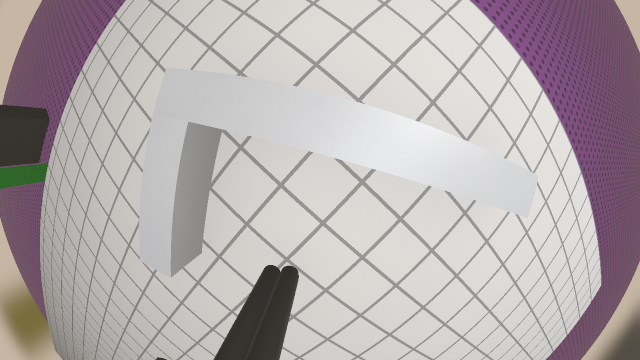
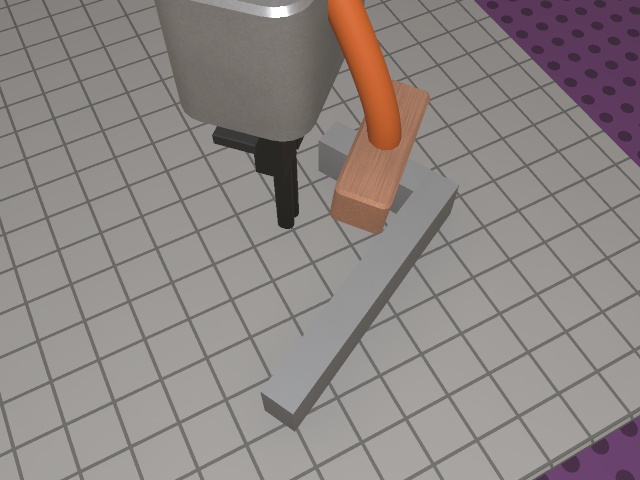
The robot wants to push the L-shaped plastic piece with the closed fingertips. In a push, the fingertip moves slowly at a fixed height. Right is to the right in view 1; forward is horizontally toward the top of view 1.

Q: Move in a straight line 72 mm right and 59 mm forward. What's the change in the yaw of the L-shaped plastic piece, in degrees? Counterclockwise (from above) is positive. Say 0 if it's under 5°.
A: 13
